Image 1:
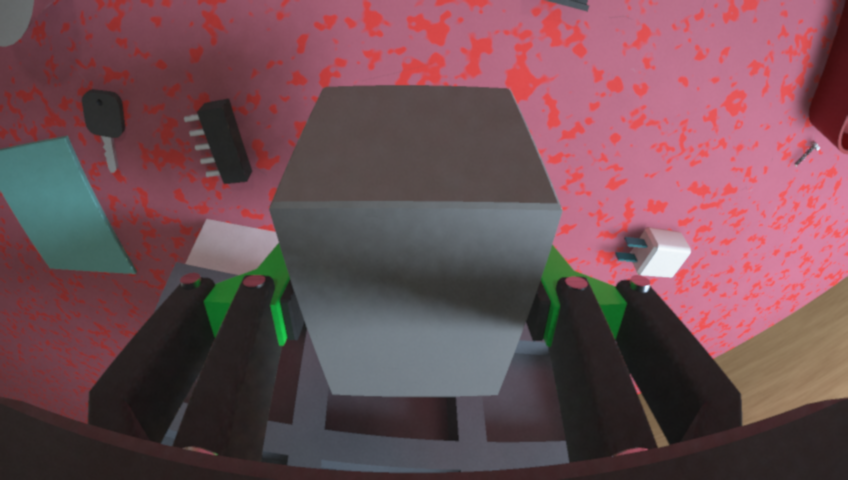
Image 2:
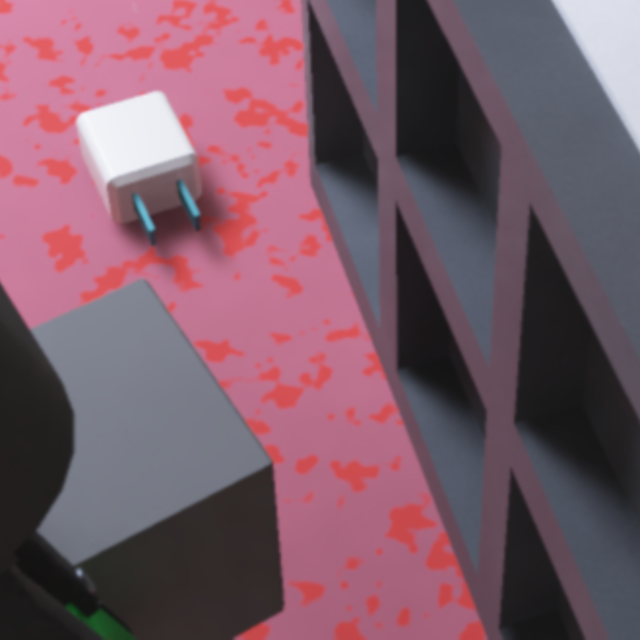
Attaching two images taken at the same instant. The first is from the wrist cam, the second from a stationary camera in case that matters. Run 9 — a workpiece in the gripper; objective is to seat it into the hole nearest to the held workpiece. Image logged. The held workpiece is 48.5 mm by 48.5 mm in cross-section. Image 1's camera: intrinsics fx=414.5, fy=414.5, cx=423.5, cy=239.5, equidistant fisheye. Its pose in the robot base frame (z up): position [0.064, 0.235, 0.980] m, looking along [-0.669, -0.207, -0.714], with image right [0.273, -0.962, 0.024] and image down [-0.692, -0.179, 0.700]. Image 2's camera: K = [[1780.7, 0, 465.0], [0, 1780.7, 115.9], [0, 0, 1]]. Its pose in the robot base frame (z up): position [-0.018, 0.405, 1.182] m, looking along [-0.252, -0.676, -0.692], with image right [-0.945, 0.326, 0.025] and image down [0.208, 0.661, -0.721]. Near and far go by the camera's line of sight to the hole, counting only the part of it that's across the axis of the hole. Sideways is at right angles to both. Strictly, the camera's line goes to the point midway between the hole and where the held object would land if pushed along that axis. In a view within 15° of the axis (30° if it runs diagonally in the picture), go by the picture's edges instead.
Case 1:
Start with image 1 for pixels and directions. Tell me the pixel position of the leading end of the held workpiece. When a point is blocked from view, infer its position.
(415, 329)
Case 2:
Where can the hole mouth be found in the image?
(394, 377)
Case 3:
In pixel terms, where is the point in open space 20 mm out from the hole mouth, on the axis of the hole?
(406, 354)
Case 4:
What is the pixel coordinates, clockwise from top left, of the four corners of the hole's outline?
(337, 315), (451, 332), (459, 441), (324, 429)
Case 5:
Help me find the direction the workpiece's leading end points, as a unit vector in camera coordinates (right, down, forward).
[-0.02, 0.72, 0.70]
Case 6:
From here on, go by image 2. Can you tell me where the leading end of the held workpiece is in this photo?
(217, 444)
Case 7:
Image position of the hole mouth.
(436, 388)
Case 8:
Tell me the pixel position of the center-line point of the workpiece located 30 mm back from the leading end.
(69, 518)
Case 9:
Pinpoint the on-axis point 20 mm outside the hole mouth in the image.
(338, 413)
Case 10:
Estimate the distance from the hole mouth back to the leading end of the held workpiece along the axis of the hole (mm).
44 mm
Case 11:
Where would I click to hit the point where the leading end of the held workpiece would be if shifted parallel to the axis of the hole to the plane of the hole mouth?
(441, 385)
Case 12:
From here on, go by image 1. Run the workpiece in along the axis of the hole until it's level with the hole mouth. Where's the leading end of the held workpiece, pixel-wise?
(387, 386)
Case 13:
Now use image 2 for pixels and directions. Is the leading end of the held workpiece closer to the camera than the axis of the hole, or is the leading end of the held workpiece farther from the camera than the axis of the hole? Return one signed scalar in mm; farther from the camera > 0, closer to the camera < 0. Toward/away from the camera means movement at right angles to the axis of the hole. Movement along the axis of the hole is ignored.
-5
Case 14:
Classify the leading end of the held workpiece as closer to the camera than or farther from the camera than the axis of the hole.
closer
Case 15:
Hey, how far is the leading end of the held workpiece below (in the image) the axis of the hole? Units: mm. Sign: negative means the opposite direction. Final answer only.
0
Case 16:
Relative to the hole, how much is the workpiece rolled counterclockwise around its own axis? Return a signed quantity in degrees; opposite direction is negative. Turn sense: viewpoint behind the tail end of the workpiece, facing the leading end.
-0.8
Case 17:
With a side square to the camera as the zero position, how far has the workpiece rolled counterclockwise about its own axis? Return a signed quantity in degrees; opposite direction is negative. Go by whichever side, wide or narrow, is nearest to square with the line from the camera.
33.2
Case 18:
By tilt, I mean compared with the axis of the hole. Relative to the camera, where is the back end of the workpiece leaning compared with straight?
Toward the camera
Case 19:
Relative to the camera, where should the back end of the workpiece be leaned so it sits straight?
Away from the camera
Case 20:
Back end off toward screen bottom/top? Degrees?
Toward screen bottom, 12.1°
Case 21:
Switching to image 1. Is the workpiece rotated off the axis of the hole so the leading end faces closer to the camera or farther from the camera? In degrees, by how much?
farther, 5.5 degrees
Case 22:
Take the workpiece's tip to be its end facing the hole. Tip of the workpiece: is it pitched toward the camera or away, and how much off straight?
Away, 5.5°
